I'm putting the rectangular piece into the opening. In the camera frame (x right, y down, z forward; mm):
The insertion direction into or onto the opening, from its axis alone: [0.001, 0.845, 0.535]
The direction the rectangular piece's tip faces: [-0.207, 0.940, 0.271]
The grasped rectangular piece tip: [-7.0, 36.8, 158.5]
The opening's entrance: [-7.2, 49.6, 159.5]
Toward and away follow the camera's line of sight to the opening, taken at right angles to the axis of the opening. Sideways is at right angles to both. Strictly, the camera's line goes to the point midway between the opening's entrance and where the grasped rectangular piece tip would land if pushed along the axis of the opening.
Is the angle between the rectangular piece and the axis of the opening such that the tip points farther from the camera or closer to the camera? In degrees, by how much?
15.5 degrees closer
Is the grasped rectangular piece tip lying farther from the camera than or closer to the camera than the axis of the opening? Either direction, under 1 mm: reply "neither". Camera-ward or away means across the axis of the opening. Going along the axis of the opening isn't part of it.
Farther
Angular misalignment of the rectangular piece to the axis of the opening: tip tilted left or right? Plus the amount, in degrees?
13.0 degrees left
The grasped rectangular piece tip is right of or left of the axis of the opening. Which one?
Right
